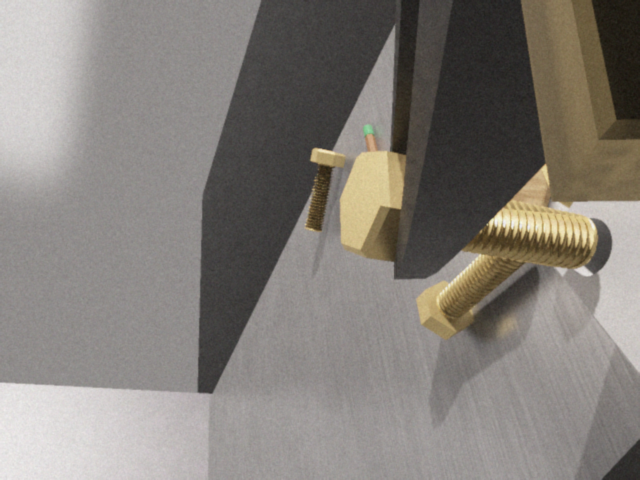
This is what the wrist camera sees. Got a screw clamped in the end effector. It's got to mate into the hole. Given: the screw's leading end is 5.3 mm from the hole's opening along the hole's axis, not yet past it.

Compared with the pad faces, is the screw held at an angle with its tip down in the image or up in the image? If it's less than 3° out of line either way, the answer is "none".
none
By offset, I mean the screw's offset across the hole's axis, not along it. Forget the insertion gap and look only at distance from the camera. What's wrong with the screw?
Too close to the camera.
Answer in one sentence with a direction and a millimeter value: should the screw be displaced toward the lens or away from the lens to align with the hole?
It should be displaced 0.9 mm away from the lens.
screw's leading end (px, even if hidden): [576, 242]
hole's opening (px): [588, 246]
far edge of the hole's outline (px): [567, 242]
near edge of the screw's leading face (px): [596, 245]
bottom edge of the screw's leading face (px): [571, 267]
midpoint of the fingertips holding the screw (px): [405, 219]
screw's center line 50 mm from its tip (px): [423, 213]
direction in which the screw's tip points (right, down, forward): [0.93, 0.14, 0.35]
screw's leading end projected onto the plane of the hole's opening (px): [591, 245]
